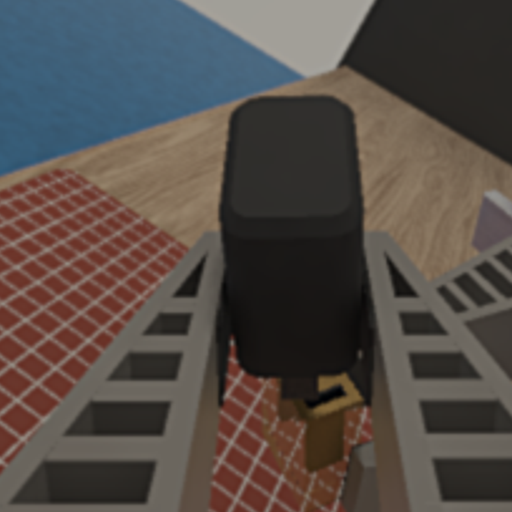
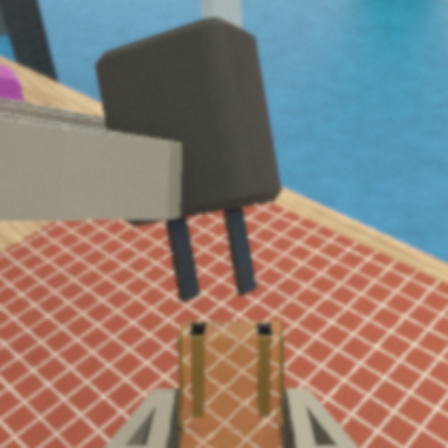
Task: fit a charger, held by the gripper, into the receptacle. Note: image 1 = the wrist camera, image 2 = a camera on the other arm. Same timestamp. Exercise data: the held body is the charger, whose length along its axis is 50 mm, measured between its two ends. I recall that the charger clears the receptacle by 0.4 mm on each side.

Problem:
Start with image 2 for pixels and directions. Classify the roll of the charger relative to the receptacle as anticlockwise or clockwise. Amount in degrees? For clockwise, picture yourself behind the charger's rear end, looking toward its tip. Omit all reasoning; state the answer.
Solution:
25° clockwise
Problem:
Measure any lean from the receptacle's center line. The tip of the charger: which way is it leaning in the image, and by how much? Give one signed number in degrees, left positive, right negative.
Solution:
-10°
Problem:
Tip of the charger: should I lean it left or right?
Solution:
Left.
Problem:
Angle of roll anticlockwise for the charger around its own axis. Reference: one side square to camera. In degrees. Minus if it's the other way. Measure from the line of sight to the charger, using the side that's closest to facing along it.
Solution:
-28
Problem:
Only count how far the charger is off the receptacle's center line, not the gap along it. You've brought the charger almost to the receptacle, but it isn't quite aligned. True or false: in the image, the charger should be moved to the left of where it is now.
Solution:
False
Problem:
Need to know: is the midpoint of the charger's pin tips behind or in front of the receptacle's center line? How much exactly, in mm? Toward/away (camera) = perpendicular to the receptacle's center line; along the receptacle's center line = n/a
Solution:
3.2 mm behind
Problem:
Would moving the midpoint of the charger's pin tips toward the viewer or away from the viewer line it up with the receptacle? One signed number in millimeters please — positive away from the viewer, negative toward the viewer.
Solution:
-3.2
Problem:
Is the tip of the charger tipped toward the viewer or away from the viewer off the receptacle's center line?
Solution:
Toward
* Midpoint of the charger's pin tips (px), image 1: (299, 363)
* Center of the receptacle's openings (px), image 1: (309, 372)
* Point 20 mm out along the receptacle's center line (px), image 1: (310, 284)
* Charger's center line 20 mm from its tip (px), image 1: (297, 289)
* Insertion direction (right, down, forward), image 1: [-0.01, 0.92, 0.39]
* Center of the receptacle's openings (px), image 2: (231, 328)
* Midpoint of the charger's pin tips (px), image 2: (218, 296)
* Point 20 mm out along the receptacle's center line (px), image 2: (231, 225)
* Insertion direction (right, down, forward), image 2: [0.00, 0.99, 0.15]
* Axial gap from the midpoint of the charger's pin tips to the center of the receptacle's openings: 5.6 mm
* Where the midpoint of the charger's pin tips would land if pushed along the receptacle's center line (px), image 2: (218, 324)
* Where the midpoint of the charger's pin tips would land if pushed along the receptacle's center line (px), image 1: (299, 387)
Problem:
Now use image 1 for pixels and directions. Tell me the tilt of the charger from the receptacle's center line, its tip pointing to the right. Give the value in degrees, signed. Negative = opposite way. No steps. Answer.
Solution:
1
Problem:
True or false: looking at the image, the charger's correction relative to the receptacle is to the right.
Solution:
True
